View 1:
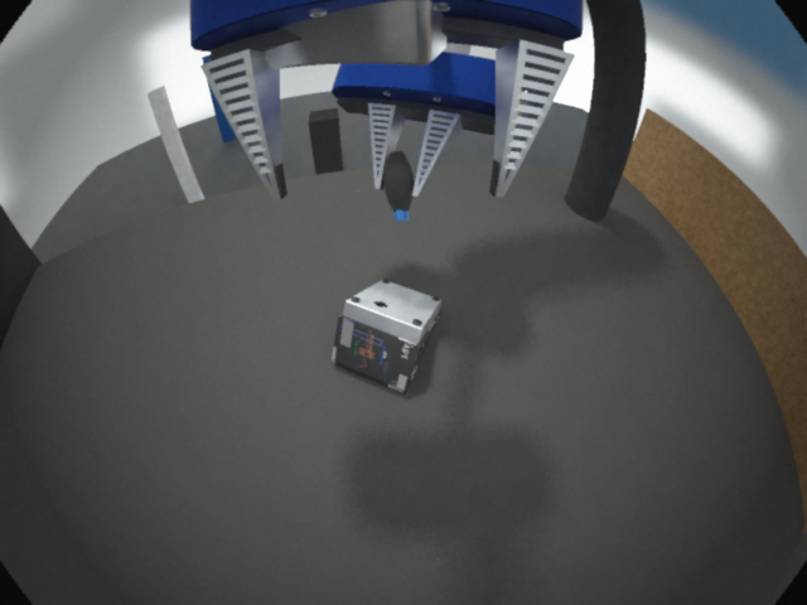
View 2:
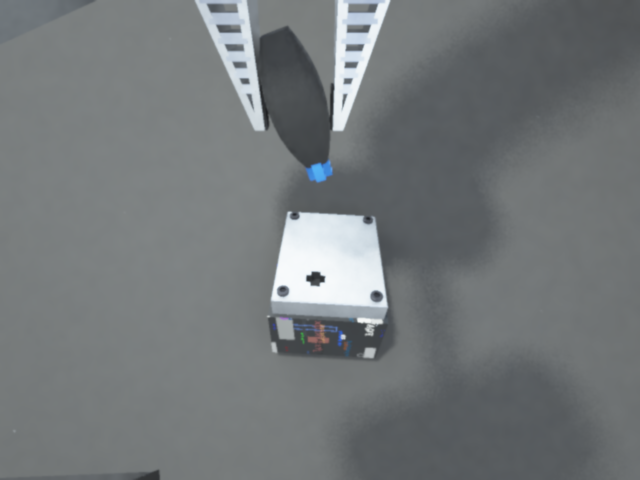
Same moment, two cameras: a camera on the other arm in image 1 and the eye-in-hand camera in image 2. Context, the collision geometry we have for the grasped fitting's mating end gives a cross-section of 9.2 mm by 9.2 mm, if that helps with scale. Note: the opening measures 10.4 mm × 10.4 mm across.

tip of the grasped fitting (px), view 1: x=401, y=220
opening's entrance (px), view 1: x=380, y=304
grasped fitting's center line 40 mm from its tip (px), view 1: x=397, y=165
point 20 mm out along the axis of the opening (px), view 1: x=386, y=279
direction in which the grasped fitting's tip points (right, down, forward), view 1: [0.06, 0.97, 0.23]
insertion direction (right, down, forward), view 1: [-0.24, 0.90, 0.36]
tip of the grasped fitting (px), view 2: x=321, y=175
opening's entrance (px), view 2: x=315, y=278
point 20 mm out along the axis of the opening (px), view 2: x=316, y=253
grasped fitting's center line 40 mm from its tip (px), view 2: x=285, y=66
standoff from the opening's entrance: 65 mm
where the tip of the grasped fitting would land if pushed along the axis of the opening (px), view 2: x=316, y=279
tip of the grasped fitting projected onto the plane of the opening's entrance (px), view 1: x=381, y=304
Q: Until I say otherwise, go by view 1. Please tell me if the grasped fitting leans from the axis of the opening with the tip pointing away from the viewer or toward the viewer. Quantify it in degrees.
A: toward, 8 degrees
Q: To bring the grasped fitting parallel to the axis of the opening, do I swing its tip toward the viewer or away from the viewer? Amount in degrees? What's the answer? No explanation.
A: away, 8 degrees
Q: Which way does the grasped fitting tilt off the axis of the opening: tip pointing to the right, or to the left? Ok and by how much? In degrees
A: right, 18 degrees
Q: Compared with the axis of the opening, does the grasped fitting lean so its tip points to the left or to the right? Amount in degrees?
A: right, 18 degrees
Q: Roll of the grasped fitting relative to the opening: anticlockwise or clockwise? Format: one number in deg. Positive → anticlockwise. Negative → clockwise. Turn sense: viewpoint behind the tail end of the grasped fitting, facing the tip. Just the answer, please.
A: 3
